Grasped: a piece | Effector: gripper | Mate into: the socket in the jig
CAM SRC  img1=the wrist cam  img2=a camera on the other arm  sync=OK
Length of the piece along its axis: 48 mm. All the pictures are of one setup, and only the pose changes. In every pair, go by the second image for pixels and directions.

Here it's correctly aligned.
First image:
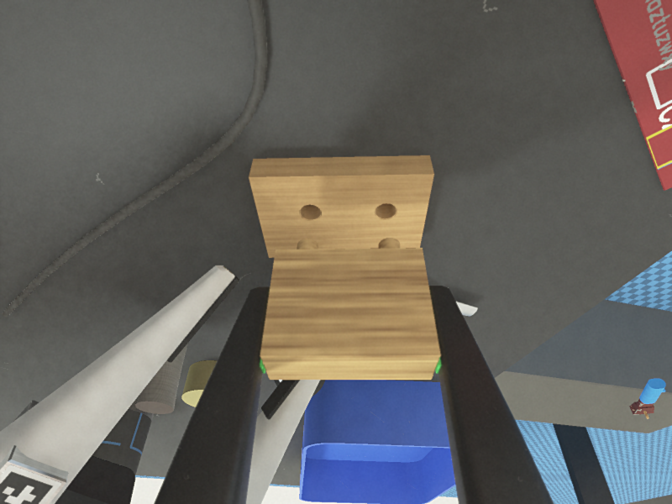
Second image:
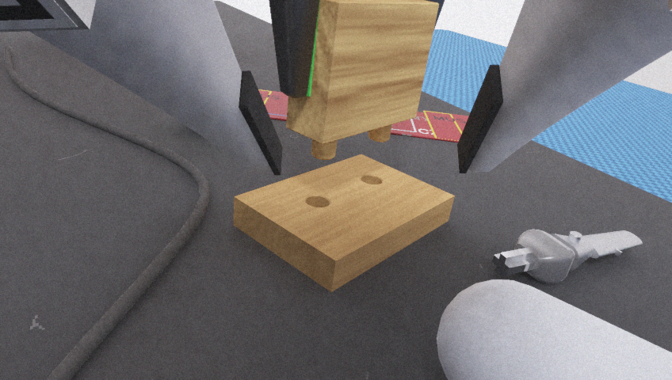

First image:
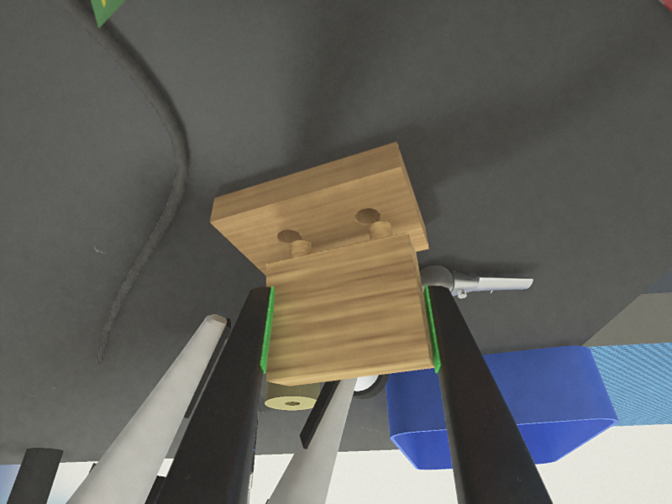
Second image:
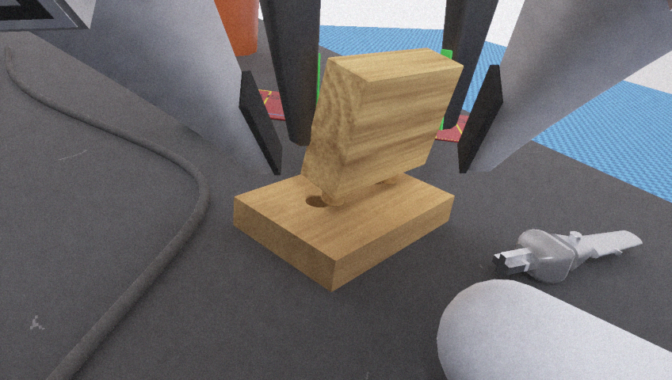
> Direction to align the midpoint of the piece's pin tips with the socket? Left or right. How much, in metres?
Left, 0.0050 m

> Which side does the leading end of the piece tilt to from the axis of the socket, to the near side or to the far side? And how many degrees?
Far side, 6 deg

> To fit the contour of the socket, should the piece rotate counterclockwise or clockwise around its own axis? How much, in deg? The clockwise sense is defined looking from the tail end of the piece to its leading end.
Counterclockwise, 1 deg

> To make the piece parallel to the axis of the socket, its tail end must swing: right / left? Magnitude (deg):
Left, 7 deg

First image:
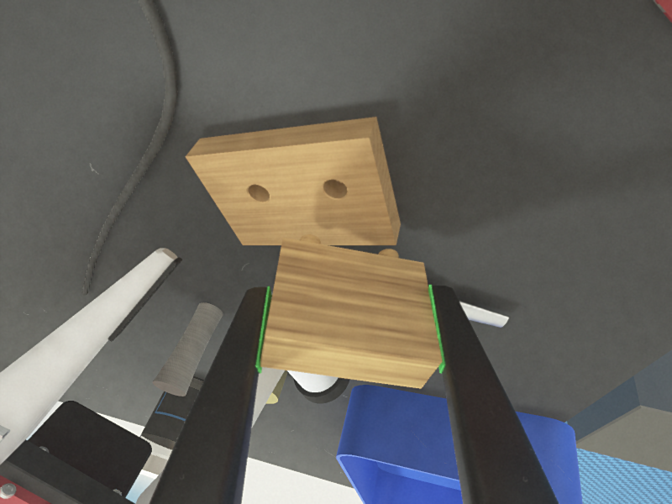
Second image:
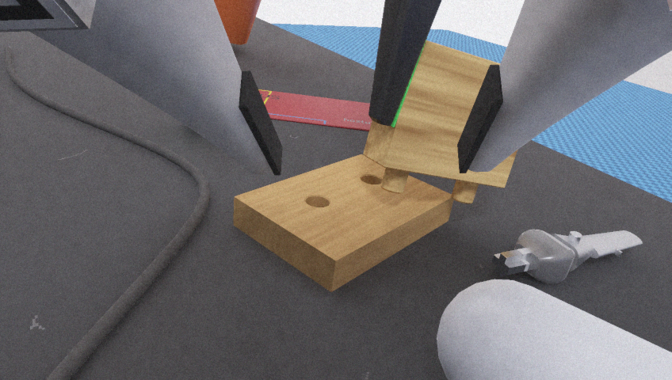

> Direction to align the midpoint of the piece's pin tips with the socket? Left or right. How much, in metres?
Left, 0.0284 m

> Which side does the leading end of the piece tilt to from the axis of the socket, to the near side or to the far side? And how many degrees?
Near side, 14 deg

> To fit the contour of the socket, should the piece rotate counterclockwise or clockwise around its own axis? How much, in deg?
Counterclockwise, 28 deg

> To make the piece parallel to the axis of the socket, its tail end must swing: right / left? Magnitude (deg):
Left, 5 deg
